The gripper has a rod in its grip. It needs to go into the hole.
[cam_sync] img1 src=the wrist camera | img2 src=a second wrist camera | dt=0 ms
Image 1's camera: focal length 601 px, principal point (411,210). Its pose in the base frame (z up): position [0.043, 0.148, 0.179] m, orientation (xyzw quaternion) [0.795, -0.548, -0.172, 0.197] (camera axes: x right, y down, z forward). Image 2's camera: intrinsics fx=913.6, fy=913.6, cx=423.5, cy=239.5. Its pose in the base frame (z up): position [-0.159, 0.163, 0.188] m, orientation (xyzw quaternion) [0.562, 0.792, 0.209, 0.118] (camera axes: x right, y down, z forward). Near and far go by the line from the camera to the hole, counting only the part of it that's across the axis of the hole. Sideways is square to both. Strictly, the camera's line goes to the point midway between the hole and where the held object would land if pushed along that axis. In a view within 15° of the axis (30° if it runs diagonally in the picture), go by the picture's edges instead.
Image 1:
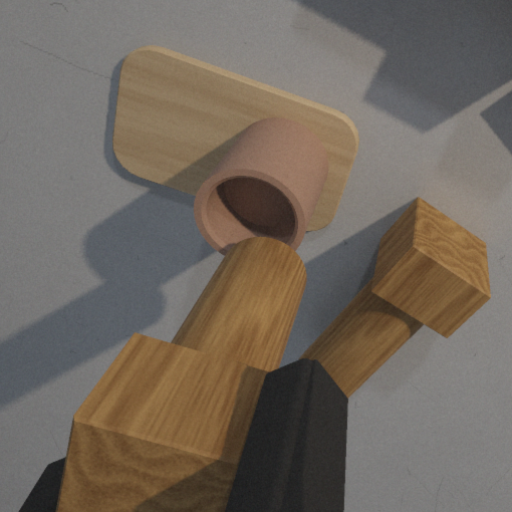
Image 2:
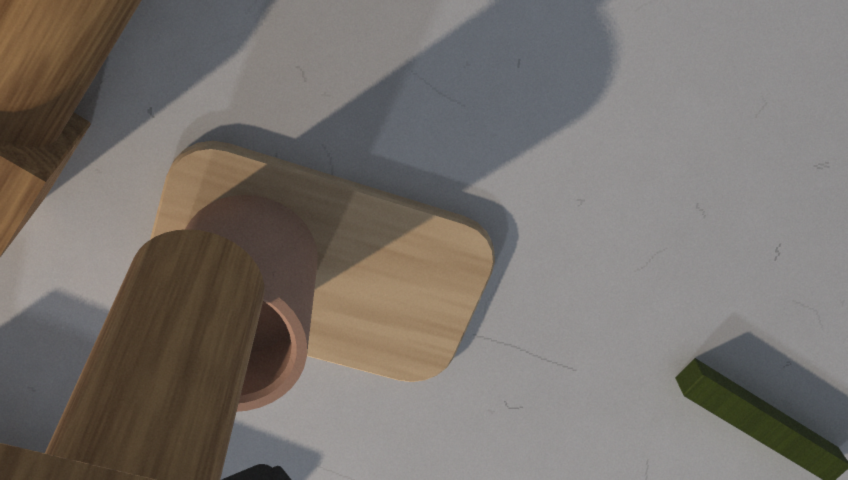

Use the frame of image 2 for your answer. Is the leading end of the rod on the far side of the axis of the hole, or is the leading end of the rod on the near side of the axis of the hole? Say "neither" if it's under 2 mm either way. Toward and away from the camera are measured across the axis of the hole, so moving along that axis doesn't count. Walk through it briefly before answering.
Image 2: tip at (197,284), hole at (226,347)
Image 1: tip at (264,275), hole at (249,219)
Let g be the gap along the axis, d the offset away from image 2's camera, and s the offset to the right in image 2
s ≈ -8.2 mm
In image 2 it looks -9.8 mm out along the axis: 0.58 g + 0.82 d + 0.03 s = -9.8
In image 1 it looks 12.0 mm out along the axis: 0.58 g - 0.79 d + 0.17 s = 12.0
Solving: g = 3.7 mm, d = -14.3 mm
Answer: near side

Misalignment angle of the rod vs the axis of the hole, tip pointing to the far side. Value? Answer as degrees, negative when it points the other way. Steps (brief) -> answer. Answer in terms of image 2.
If it were straight, the rod would be seen about 32° from end-on
It's seen about 40° from end-on
Its back end leans 40 - 32 = 8° to the far side, so its tip points to the near side
Answer: -8
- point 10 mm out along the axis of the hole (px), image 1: (238,239)
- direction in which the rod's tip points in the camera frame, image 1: [0.01, -0.40, 0.92]
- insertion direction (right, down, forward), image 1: [0.06, -0.50, 0.86]
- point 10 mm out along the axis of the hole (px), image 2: (218,378)
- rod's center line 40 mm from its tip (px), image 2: (139,453)
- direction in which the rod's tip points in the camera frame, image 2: [0.00, -0.57, 0.82]
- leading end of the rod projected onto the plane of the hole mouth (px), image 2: (200,274)
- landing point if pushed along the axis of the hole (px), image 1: (267,267)

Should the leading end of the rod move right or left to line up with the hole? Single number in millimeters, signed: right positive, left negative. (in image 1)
-10.4

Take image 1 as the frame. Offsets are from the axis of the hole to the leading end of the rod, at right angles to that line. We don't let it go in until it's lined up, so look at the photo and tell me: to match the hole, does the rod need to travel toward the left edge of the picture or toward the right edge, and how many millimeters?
Toward the left edge, 10.4 mm

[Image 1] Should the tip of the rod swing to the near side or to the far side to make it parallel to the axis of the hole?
near side

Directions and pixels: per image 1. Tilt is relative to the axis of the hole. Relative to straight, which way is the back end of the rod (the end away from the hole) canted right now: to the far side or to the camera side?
Camera side

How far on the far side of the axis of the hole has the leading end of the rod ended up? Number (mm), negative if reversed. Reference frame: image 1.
12.7
